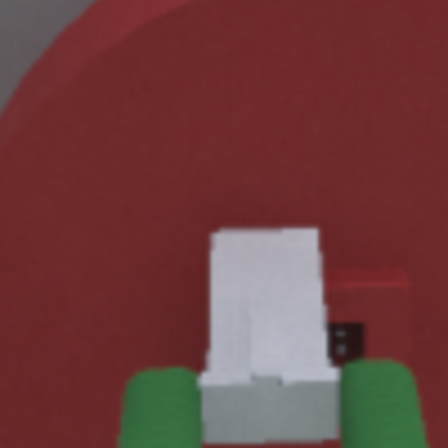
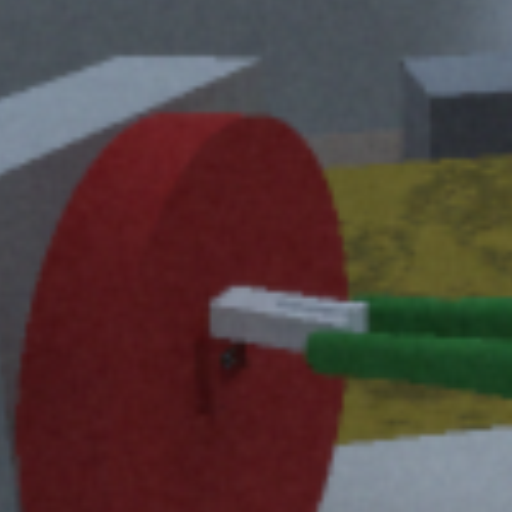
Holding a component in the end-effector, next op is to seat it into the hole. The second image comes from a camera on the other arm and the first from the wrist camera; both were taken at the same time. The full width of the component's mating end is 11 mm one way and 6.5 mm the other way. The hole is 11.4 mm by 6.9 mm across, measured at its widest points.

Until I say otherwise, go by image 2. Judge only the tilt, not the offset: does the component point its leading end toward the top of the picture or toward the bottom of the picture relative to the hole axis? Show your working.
Leading end at (221, 310)
20 mm back along its center line: (316, 325)
If it were straight, that would be at (316, 320)
The difference has a component of 4.9 px toward the bottom of the picture
At about 5.35 px/mm, that's 4.9 / 5.35 = 0.9 mm
Its back end leans asin(0.9 / 20) = 3° that way, so its leading end points toward the top of the picture
So: Up

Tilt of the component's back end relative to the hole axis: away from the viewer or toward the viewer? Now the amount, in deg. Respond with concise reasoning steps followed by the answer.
If it were straight, the component would be seen about 64° from end-on
It's seen about 65° from end-on
Its back end leans 65 - 64 = 1° away from the viewer, so its leading end points toward the viewer
So: Away, 1 deg

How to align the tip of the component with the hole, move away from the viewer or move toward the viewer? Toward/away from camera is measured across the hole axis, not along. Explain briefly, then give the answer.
Image 2: leading end at (221, 310), hole at (234, 361)
Image 1: leading end at (265, 254), hole at (314, 349)
Let g be the gap along the axis, d the offset away from image 2's camera, and s the offset downward in image 2
s ≈ -9.6 mm
In image 2 it looks -3.8 mm out along the axis: 0.91 g + 0.42 d + 0.01 s = -3.8
In image 1 it looks -4.3 mm across the axis (right is positive): 0.9 d - 0.44 s = -4.3
Solving: g = 0.3 mm, d = -9.5 mm
So: Away

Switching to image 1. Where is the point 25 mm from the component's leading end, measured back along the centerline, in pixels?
(270, 397)

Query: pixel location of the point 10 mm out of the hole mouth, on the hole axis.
(318, 401)

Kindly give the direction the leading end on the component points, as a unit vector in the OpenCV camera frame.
[-0.01, -0.35, 0.94]

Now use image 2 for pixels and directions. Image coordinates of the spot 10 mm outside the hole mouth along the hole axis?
(280, 367)

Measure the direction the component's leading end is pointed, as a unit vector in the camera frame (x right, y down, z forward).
[-0.88, -0.15, 0.46]

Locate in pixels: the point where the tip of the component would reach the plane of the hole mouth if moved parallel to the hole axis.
(219, 310)

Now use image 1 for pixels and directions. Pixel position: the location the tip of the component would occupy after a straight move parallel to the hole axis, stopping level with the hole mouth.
(265, 253)
